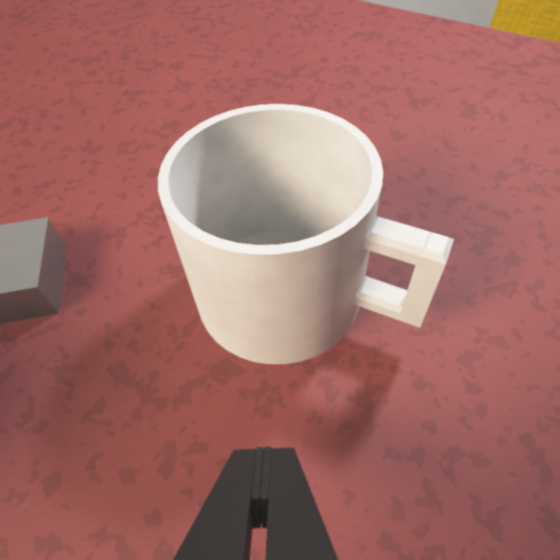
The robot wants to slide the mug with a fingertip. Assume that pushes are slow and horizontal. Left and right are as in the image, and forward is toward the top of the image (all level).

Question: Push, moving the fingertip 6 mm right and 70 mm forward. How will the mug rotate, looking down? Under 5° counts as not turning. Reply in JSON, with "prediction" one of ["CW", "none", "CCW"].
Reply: {"prediction": "none"}

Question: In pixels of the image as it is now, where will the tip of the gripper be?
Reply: [283, 281]

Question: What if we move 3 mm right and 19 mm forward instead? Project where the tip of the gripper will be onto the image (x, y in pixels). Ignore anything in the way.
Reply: [274, 400]

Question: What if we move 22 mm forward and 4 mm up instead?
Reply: [265, 389]
